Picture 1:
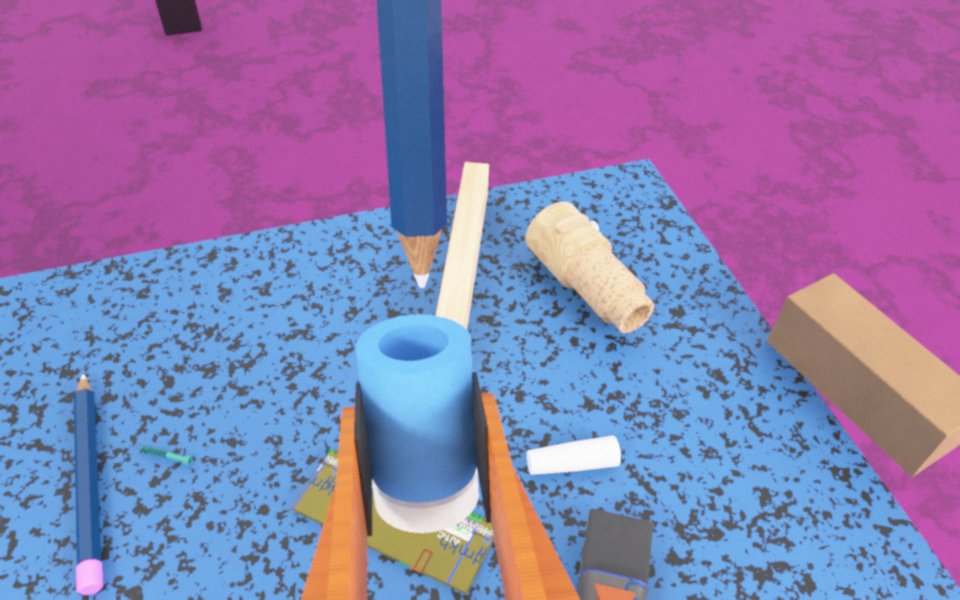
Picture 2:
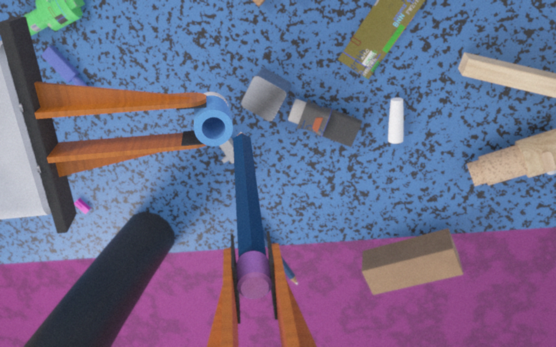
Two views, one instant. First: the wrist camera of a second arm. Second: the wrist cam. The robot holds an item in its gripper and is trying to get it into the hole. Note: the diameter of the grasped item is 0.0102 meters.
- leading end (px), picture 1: (422, 286)
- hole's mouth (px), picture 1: (413, 342)
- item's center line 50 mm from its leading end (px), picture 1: (409, 11)
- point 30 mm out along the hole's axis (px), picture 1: (399, 179)
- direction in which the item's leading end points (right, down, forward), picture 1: [0.00, 0.86, 0.51]
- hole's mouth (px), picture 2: (213, 128)
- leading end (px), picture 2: (241, 133)
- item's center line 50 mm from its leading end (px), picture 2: (245, 176)
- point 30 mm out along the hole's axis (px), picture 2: (216, 149)
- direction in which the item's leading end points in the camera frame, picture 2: [-0.10, -0.45, 0.89]
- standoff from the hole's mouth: 3.9 mm
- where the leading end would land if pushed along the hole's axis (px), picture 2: (240, 130)
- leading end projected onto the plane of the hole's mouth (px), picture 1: (423, 304)
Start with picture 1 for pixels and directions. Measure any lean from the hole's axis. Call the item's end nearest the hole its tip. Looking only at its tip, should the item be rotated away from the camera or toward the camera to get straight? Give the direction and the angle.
Toward the camera, 4°
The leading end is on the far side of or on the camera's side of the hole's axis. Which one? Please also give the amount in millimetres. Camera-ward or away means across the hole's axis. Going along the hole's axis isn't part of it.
far side, 14.1 mm
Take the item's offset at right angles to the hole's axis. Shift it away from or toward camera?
Toward
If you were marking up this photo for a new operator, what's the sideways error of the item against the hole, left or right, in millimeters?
Right, 2.4 mm
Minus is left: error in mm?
2.4 mm
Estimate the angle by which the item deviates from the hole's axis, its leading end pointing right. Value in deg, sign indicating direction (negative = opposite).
-2
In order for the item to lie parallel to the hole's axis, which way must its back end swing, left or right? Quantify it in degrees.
left, 2 deg
